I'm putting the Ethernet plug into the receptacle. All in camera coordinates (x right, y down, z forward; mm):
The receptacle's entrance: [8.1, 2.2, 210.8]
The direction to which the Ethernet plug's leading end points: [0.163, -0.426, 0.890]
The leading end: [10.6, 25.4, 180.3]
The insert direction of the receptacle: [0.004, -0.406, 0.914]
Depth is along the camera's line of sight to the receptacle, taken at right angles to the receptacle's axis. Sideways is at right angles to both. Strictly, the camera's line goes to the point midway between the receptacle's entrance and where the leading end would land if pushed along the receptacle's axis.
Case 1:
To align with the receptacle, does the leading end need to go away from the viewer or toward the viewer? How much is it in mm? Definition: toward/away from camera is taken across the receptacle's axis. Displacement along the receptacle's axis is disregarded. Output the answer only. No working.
Toward, 9 mm
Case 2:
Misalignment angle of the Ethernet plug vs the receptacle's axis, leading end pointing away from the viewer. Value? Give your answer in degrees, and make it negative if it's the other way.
-0.7
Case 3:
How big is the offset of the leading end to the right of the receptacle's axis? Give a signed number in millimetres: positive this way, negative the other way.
+2
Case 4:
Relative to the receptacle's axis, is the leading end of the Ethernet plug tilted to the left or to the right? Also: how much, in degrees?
Right, 9.2°
